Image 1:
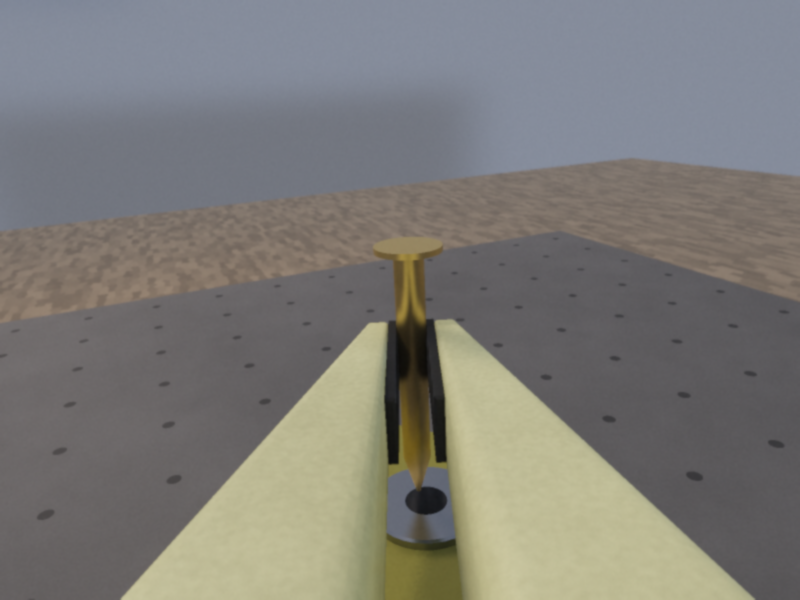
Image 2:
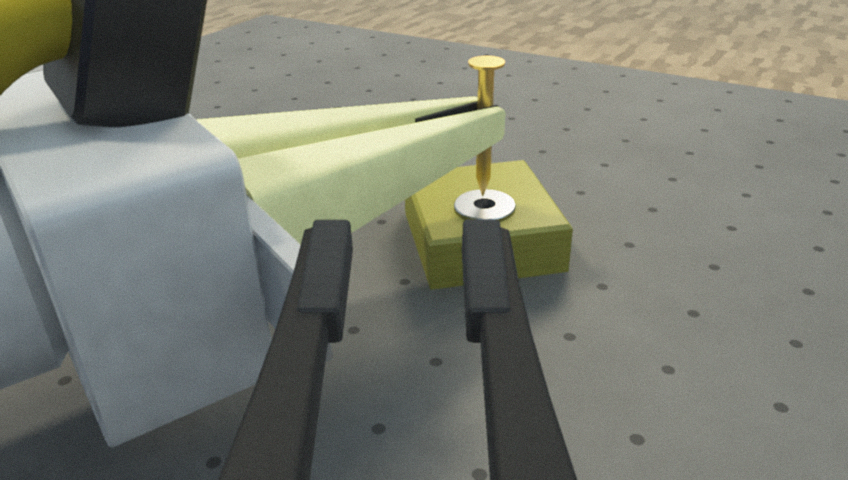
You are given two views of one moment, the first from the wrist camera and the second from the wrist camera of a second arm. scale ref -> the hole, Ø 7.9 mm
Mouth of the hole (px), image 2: [484, 203]

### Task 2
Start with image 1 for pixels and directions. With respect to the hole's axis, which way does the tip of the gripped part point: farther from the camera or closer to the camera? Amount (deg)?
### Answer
Closer, 0.4°
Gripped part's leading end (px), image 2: [482, 196]

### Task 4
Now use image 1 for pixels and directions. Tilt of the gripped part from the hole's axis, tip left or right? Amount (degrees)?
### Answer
0.0°
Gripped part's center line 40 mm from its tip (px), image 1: [409, 286]
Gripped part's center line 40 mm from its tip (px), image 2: [485, 83]
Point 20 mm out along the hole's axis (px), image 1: [422, 406]
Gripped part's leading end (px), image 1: [418, 490]
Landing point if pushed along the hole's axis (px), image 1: [419, 499]

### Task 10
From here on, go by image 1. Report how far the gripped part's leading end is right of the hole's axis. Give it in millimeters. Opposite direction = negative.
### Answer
-1.3

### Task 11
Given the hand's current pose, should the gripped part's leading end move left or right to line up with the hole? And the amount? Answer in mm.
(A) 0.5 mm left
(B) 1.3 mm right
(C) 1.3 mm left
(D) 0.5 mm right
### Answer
B
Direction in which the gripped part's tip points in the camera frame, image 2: [0.02, 0.85, 0.53]
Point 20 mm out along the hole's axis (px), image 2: [485, 150]
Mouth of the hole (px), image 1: [426, 500]

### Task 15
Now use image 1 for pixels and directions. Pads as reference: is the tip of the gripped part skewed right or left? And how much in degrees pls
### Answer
0.0°
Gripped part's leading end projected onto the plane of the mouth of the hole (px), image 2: [482, 201]
